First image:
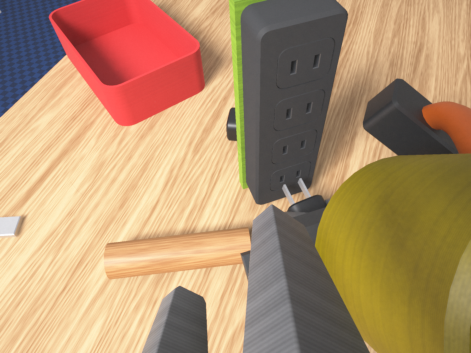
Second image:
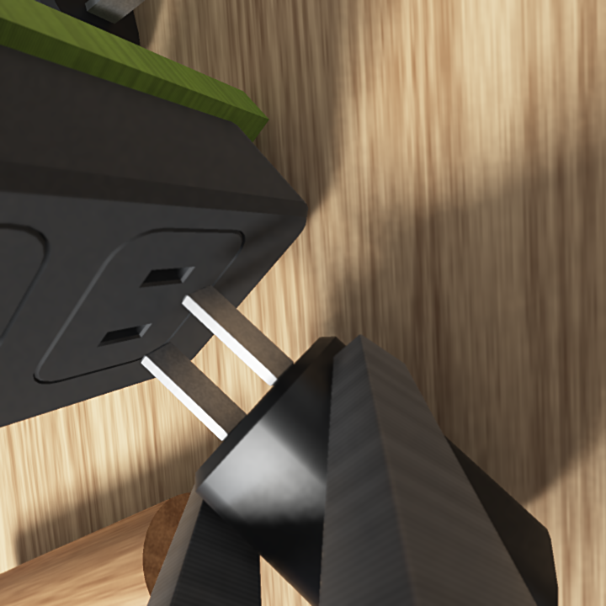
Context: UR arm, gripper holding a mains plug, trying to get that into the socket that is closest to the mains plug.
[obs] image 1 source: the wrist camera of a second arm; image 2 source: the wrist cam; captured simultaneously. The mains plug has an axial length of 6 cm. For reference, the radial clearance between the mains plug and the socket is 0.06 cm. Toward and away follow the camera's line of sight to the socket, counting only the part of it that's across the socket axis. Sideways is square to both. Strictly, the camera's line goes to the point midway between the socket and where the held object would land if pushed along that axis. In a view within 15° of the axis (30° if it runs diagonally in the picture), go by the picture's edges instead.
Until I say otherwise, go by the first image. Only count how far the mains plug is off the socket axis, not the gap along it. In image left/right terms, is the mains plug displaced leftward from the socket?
Yes
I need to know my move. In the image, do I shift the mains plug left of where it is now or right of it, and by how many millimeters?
Right of it, 1.6 mm
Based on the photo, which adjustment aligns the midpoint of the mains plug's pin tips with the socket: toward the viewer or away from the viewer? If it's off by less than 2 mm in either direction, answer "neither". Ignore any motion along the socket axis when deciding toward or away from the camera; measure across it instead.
toward
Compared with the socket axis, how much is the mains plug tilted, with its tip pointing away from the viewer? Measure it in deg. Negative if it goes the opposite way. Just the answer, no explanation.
-13
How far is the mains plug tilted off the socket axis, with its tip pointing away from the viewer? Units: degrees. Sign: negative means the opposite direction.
-13
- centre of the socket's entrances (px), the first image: (290, 176)
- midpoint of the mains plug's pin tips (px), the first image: (291, 182)
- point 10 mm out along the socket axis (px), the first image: (296, 187)
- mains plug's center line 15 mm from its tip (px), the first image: (300, 201)
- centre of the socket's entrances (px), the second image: (145, 307)
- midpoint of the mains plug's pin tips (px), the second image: (174, 322)
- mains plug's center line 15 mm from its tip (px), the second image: (248, 391)
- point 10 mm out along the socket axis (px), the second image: (184, 361)
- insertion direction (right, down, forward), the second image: [-0.61, -0.75, 0.25]
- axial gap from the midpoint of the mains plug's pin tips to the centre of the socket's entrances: 3.2 mm
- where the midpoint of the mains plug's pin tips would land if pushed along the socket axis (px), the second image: (162, 306)
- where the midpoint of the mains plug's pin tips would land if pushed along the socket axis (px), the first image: (289, 179)
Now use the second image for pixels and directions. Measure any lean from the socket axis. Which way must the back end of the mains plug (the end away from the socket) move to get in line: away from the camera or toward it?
Toward it
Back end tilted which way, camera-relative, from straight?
Away from the camera.
